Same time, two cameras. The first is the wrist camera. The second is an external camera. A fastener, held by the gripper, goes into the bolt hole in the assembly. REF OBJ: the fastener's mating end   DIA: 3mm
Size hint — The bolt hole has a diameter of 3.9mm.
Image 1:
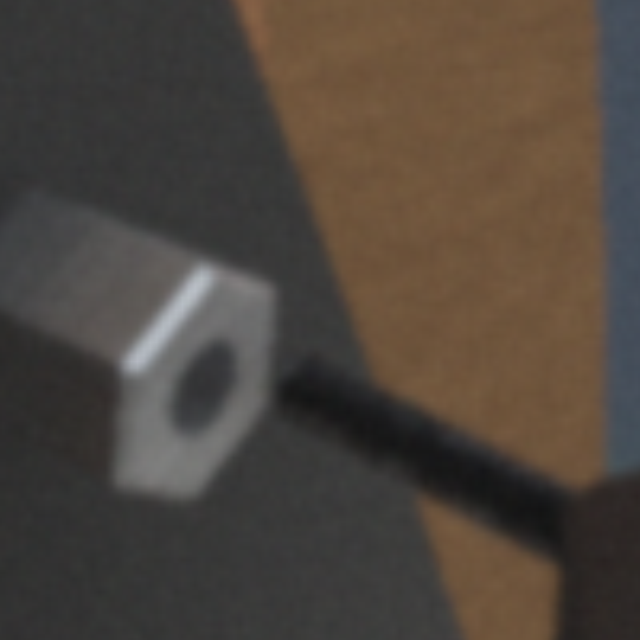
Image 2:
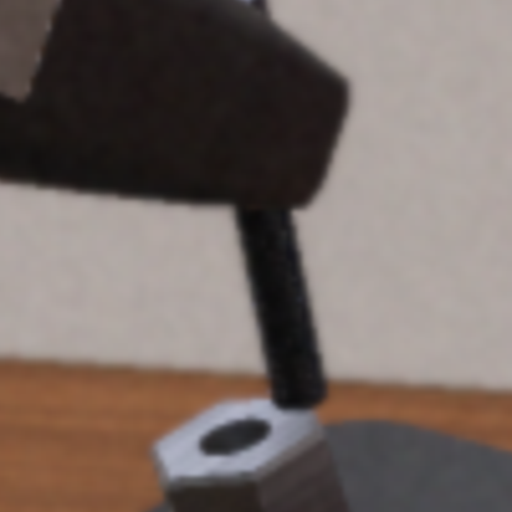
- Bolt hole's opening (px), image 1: (204, 389)
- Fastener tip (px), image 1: (292, 383)
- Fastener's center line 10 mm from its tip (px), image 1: (521, 504)
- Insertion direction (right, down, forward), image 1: [-0.68, -0.31, 0.67]
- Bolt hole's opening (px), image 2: (234, 437)
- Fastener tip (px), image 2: (300, 398)
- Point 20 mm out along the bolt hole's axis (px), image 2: (126, 94)
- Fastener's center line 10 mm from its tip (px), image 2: (266, 233)
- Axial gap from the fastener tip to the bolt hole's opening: 1.3 mm
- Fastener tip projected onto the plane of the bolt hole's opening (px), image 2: (307, 419)
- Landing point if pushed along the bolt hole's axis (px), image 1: (265, 371)
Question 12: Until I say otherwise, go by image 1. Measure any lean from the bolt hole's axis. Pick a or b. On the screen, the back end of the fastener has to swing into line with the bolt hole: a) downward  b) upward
b
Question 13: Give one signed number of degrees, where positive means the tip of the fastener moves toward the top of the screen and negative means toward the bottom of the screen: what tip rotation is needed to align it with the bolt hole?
-3
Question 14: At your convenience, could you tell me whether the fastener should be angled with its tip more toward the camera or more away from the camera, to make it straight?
Away
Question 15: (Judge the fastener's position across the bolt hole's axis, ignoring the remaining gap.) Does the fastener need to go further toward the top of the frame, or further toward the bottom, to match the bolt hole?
Further toward the bottom
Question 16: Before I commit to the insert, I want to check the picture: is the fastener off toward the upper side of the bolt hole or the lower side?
It's off toward the upper side in the picture.
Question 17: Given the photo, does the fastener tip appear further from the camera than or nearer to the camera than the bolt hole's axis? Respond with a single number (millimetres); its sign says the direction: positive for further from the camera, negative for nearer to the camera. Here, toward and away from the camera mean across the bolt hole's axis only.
3.5
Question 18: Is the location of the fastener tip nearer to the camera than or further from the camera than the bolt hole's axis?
Further
